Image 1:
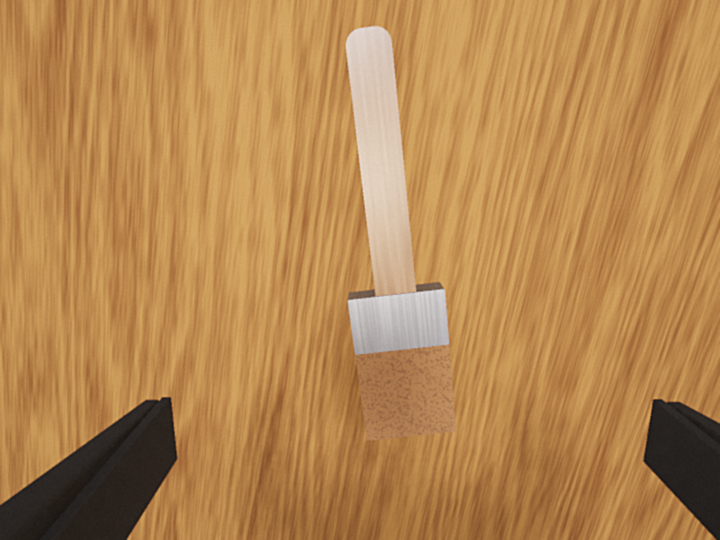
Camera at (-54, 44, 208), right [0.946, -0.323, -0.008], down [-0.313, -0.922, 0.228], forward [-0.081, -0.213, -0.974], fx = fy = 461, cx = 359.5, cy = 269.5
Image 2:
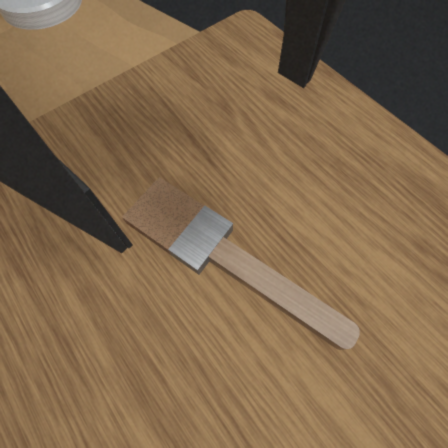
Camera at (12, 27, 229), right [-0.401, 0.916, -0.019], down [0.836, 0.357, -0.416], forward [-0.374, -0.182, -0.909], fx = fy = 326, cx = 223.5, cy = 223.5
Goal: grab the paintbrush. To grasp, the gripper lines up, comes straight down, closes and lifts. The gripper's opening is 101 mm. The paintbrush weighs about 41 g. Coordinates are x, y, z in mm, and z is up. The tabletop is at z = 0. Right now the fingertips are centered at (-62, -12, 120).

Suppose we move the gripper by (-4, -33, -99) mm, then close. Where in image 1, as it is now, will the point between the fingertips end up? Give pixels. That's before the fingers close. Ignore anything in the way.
(401, 369)

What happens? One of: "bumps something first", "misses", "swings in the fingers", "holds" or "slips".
misses
